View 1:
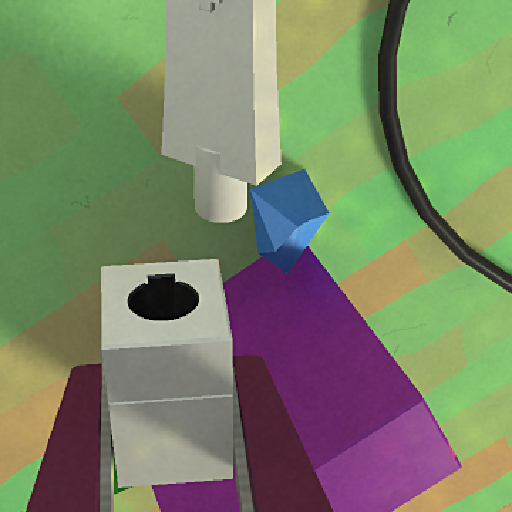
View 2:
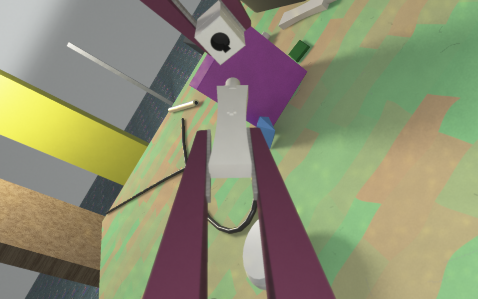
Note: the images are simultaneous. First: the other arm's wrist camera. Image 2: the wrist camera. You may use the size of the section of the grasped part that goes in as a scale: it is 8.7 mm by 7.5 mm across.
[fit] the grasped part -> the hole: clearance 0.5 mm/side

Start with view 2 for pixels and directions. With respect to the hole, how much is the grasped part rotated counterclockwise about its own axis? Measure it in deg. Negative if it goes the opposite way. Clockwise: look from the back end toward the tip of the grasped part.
-38
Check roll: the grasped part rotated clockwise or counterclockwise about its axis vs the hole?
clockwise
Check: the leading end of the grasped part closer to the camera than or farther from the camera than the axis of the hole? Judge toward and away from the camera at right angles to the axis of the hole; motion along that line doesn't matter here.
farther
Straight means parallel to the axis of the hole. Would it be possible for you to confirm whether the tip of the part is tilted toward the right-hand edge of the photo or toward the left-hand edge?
It is tilted toward the right-hand edge.
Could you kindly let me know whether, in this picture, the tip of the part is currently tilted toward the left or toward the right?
The tip is tilted toward the right.
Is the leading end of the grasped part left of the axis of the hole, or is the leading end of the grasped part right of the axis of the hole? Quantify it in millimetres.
5.8 mm right
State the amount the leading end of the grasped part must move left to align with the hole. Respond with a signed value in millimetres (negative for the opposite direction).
+5.8
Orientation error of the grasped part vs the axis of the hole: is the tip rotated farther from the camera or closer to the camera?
farther
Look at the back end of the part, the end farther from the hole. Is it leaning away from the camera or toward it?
Toward it
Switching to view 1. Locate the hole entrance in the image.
[163, 299]
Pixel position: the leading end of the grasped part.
[220, 209]
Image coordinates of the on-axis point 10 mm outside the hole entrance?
[159, 230]
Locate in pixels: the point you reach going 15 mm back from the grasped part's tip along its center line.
[220, 110]
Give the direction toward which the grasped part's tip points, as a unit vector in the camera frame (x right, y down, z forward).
[0.01, 0.71, 0.71]
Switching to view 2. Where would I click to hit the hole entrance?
[220, 42]
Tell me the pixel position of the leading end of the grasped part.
[232, 83]
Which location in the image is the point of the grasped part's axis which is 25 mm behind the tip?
[232, 110]
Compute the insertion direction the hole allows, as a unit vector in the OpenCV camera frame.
[-0.03, -0.66, 0.75]
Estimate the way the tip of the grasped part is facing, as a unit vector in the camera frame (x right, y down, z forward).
[0.00, -0.63, 0.78]
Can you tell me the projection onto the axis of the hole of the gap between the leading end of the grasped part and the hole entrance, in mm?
0.8
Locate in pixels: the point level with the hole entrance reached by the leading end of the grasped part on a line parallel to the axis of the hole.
[232, 83]
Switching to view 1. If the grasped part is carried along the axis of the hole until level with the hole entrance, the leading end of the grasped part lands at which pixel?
[221, 213]
